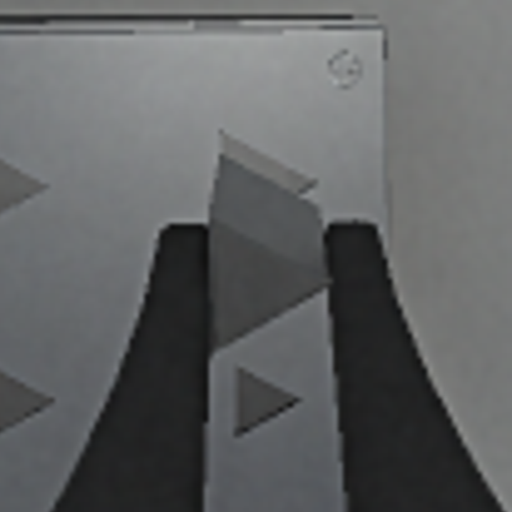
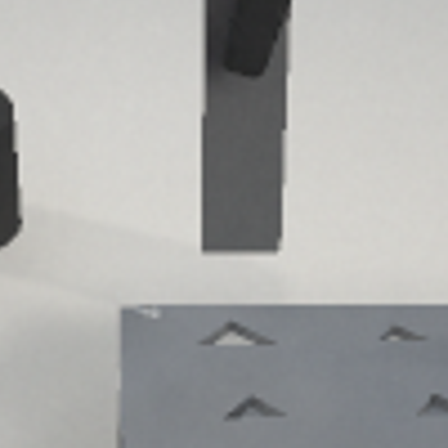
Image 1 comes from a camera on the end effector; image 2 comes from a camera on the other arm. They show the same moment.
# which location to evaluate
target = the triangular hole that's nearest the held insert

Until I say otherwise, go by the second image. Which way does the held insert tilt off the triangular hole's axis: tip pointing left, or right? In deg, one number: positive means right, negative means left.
0
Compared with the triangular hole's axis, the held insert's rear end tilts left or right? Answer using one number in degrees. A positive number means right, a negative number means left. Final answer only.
0
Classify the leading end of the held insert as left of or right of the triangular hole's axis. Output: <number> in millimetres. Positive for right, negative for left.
0.1
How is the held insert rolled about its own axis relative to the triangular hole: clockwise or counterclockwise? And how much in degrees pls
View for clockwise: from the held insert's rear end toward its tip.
0 degrees
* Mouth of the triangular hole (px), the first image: [253, 184]
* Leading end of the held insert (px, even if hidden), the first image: [253, 206]
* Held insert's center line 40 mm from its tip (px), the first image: [251, 279]
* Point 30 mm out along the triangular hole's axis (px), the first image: [252, 228]
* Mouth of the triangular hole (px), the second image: [235, 336]
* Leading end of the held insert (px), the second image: [238, 248]
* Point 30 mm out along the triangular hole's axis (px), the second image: [240, 165]
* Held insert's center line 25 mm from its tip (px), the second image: [242, 97]
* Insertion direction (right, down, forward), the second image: [-0.02, 0.91, 0.42]
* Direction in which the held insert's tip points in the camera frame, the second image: [-0.02, 0.91, 0.42]
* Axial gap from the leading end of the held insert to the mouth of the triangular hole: 15.9 mm
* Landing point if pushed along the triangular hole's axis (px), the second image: [236, 336]
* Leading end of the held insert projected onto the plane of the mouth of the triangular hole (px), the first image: [254, 185]
